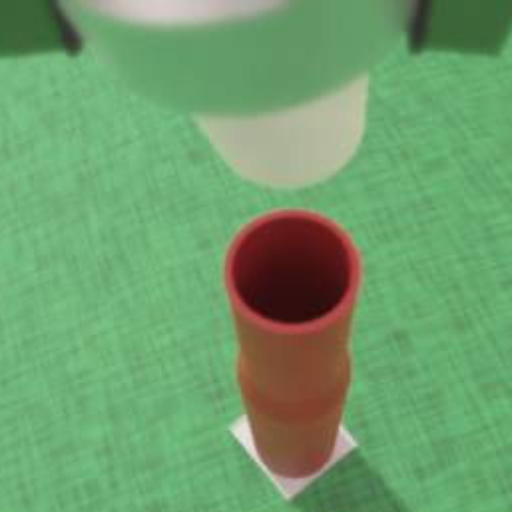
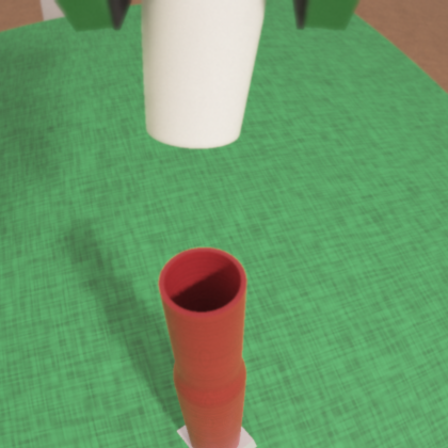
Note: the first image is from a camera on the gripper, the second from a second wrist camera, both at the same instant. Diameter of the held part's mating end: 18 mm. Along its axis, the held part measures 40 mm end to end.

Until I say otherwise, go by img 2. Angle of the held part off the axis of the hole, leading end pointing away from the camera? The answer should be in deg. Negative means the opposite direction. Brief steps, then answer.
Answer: If it were straight, the held part would be seen about 59° from end-on
It's seen about 67° from end-on
Its back end leans 67 - 59 = 8° away from the camera, so its leading end points toward the camera
So: -8

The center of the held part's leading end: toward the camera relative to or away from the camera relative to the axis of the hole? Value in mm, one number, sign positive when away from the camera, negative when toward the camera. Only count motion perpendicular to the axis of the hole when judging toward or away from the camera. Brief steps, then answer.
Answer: Img 2: leading end at (193, 127), hole at (202, 280)
Img 1: leading end at (287, 121), hole at (291, 268)
Let g be the gap along the axis, d the offset away from img 2's camera, and s the offset to the right in img 2
s ≈ 0.2 mm
In img 2 it looks 25.7 mm out along the axis: 0.62 g + 0.79 d = 25.7
In img 1 it looks 15.8 mm out along the axis: 0.41 g - 0.91 d - 0.08 s = 15.8
Solving: g = 40.4 mm, d = 0.8 mm
So: +0.8

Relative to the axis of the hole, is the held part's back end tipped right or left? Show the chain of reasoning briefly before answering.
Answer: Leading end at (193, 127)
20 mm back along its center line: (202, 11)
If it were straight, that would be at (187, 15)
The difference has a component of 16.0 px right
At about 6.87 px/mm, that's 16.0 / 6.87 = 2.3 mm
Its back end leans asin(2.3 / 20) = 7° that way, so its leading end points left
So: right
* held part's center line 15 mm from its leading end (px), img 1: (267, 47)
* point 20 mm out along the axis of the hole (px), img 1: (290, 205)
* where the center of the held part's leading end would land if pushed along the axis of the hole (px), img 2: (203, 276)
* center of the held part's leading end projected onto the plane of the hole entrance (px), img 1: (291, 274)

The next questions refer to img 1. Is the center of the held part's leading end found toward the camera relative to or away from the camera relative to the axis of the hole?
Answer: toward

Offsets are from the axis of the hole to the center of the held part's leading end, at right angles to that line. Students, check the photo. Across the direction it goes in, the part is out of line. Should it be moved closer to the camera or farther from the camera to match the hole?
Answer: Farther

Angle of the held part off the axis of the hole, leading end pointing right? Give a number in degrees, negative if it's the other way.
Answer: +6

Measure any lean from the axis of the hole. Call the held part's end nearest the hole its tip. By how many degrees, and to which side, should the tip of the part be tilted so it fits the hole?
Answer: 6° to the left
